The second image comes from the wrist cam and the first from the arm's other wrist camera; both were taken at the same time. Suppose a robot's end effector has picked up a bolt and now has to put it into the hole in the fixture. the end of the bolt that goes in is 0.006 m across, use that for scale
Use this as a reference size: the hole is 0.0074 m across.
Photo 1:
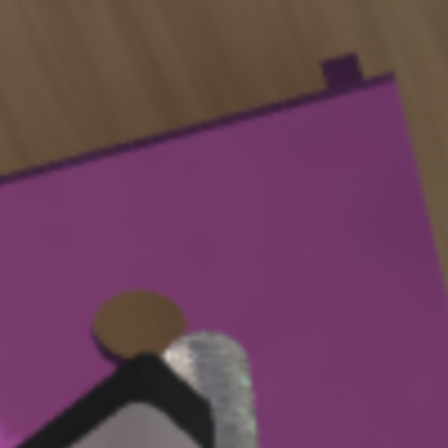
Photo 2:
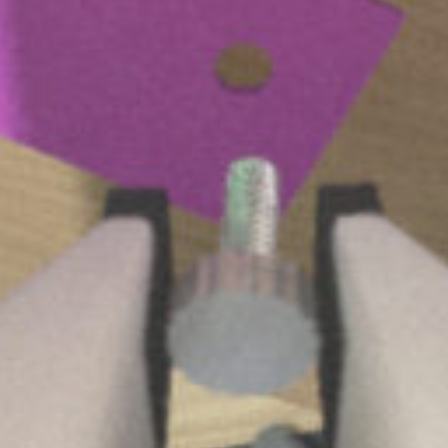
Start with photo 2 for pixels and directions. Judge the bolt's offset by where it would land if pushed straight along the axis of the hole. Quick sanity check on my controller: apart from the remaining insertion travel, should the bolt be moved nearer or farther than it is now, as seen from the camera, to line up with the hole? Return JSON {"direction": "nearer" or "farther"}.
{"direction": "nearer"}
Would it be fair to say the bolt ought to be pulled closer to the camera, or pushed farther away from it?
pulled
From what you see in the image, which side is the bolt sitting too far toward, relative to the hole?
The right
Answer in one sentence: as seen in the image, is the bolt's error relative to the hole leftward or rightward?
Its error is rightward.
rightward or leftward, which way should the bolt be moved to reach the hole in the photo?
leftward
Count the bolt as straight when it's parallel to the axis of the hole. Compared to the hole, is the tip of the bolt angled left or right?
Right.
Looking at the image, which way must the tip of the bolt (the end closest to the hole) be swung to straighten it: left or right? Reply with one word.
left
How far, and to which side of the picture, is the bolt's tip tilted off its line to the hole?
2° to the right
